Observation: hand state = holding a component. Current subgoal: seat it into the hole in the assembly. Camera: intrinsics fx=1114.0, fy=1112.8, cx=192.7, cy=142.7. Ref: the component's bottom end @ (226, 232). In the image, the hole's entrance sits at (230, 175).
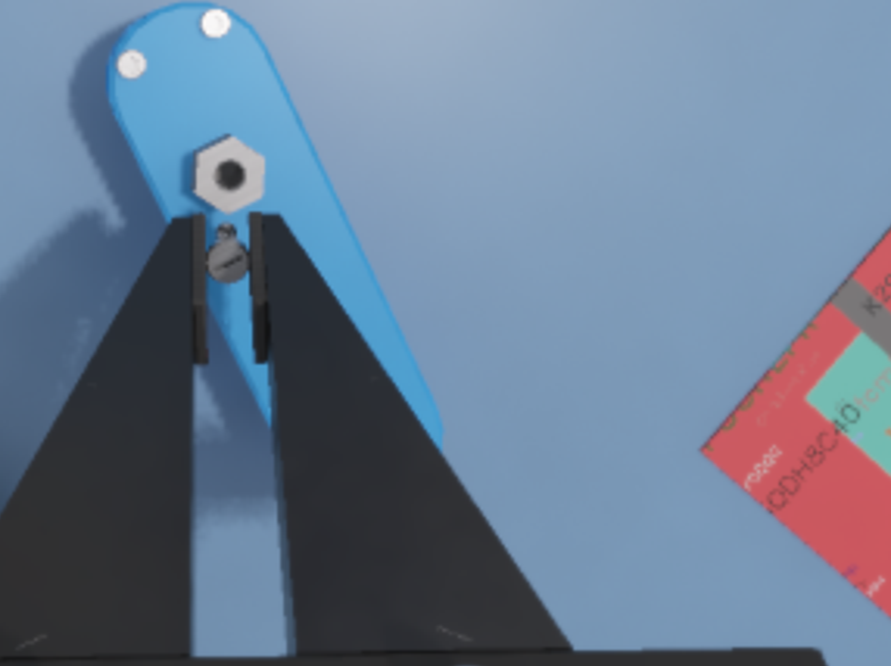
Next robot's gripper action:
Swing the component's tail end 7° to the right and 4° toward the top of the picture, pivoting on its tip. Move the component 0.7 mm to the right and 7.8 mm toward the top of the picture. Then push it straight in.
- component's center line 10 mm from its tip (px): (227, 250)
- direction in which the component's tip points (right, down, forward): [0.02, -0.16, 0.99]
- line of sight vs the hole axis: 10°
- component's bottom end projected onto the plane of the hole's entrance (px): (225, 230)
